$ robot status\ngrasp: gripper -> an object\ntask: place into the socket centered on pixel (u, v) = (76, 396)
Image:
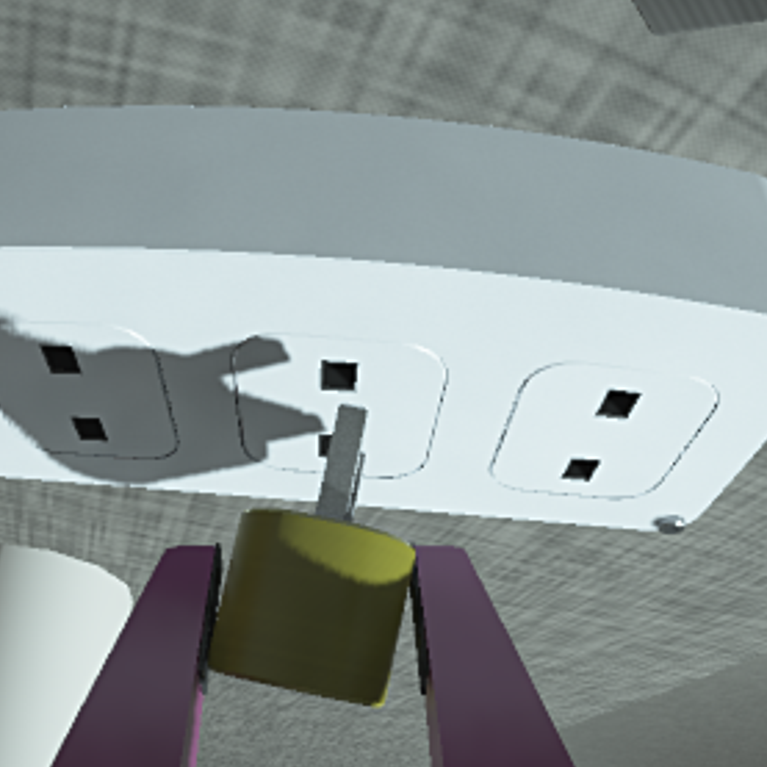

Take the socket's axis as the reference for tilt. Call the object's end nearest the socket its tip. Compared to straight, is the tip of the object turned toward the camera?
Yes
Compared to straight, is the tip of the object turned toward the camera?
Yes
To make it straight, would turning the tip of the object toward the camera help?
No
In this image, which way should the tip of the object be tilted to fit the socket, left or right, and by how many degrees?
Left, 4.3 degrees
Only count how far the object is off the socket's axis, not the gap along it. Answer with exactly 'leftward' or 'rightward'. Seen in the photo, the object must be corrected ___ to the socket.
leftward
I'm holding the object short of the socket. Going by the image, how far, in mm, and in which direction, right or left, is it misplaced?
45.8 mm, right
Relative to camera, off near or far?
Near
